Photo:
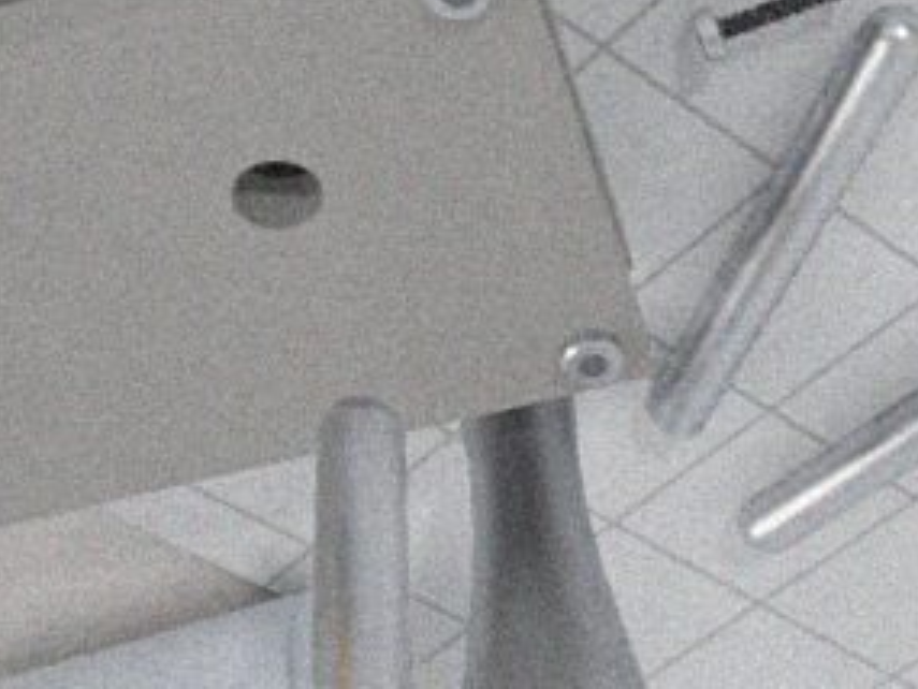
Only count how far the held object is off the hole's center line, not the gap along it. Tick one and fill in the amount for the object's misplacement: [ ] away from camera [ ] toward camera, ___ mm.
Away from camera, 2.5 mm
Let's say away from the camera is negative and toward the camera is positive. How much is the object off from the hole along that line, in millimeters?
-2.5 mm
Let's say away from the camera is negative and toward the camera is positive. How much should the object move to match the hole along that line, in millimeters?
+2.5 mm
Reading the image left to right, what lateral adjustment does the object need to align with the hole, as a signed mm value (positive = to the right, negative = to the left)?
-7.3 mm
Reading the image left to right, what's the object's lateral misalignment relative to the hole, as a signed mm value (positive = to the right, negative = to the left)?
+7.3 mm
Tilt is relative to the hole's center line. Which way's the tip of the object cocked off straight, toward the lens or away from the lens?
Toward
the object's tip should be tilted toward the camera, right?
no
